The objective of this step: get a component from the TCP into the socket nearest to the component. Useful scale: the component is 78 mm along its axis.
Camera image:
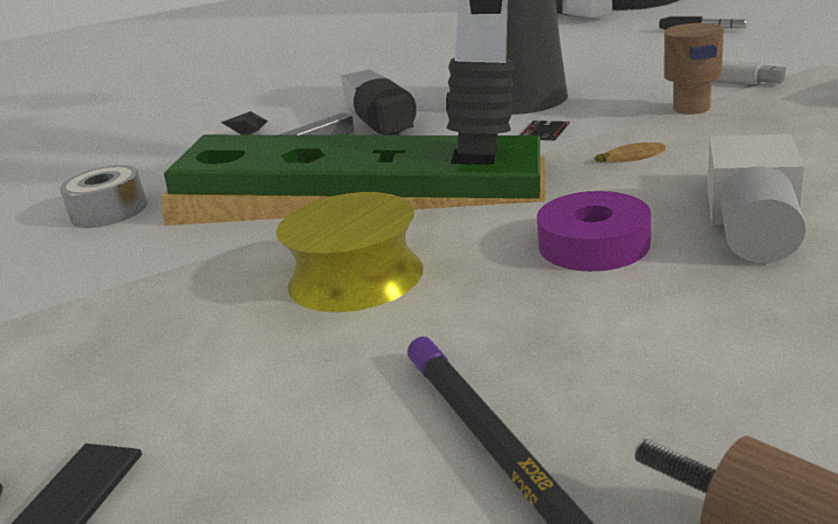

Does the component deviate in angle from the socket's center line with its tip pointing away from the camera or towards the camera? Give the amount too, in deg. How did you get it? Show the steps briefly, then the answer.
If it were straight, the component would be seen about 69° from end-on
It's seen about 79° from end-on
Its rear end leans 79 - 69 = 10° away from the camera, so its tip points towards the camera
Final answer: towards, 10 degrees
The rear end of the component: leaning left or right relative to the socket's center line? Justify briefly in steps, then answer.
Tip at (477, 150)
50 mm back along its center line: (482, 35)
If it were straight, that would be at (476, 38)
The difference has a component of 6.0 px right
At about 2.37 px/mm, that's 6.0 / 2.37 = 2.5 mm
Its rear end leans asin(2.5 / 50) = 3° that way, so its tip points left
Final answer: right
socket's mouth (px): (473, 156)
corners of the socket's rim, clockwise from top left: (454, 148), (495, 149), (493, 164), (450, 164)
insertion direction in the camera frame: [0.04, 0.88, 0.47]
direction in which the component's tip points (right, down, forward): [-0.02, 0.94, 0.33]
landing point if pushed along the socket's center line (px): (477, 156)
